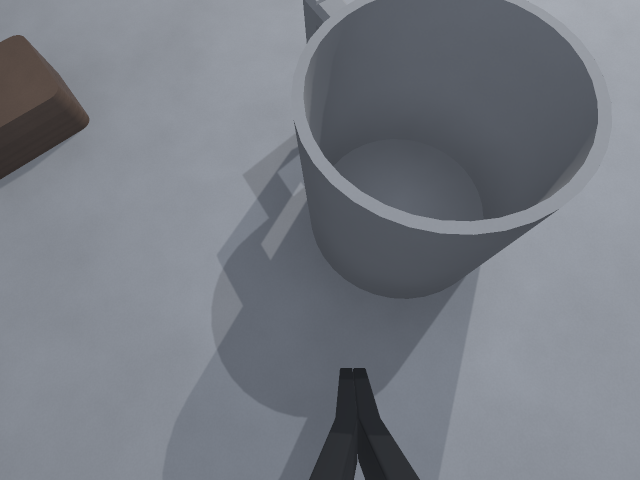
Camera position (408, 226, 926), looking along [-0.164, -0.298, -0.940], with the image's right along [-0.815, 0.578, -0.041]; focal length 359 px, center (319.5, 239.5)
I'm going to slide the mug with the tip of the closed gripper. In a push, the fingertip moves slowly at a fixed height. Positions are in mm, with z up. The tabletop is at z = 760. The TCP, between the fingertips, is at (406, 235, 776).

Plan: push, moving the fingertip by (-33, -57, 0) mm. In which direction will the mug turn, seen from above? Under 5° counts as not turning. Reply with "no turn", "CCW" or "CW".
CW

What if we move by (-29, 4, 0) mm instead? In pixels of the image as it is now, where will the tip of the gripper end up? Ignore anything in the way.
(418, 350)

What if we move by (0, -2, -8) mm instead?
(349, 383)

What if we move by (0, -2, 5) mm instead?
(350, 383)

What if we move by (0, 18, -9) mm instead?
(379, 426)

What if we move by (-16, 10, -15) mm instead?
(395, 381)
